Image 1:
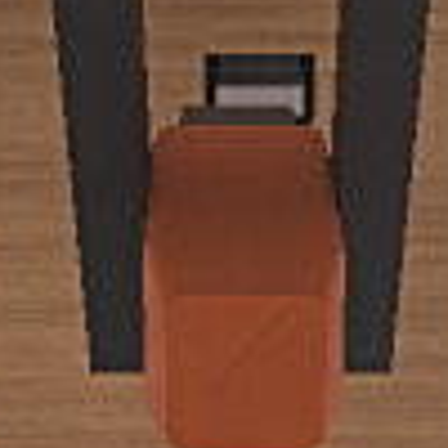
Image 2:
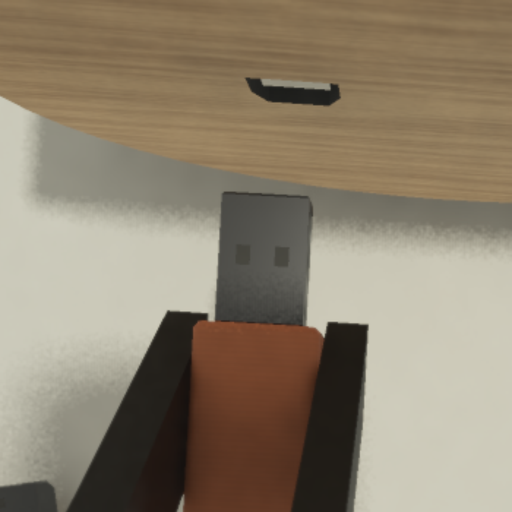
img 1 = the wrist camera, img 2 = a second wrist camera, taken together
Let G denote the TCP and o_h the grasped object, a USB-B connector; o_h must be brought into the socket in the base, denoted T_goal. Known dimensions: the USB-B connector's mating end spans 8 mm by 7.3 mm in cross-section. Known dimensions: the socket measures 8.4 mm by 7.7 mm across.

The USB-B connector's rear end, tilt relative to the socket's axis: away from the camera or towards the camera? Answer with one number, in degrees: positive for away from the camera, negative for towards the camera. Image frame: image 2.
-1
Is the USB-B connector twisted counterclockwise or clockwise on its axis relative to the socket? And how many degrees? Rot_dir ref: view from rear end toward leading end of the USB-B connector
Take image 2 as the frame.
0°
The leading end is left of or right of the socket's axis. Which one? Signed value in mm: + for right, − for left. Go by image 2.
-1.6
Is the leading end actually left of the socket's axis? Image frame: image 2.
Yes
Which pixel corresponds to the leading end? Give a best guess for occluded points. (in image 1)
(237, 154)
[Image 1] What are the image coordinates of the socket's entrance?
(260, 103)
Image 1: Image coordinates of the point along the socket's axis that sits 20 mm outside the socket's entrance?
(262, 192)
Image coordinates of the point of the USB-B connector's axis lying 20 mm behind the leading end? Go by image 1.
(241, 252)
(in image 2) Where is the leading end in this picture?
(270, 200)
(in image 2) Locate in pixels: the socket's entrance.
(295, 92)
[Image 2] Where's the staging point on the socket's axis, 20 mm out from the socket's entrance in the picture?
(280, 306)
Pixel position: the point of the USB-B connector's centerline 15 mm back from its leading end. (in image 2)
(261, 359)
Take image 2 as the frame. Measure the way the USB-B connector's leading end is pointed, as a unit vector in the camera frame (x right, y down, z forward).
[0.06, -1.00, 0.01]
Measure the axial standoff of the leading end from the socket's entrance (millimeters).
10.1
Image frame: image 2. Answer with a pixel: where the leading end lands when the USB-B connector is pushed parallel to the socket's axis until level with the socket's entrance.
(277, 93)
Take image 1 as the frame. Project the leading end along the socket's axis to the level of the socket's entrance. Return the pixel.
(237, 112)
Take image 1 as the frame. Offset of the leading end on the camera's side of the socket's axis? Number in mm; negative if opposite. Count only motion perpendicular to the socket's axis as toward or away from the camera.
-0.6
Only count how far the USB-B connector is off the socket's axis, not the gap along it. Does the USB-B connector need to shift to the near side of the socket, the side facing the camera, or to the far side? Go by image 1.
near
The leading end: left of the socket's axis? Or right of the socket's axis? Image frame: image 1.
Left
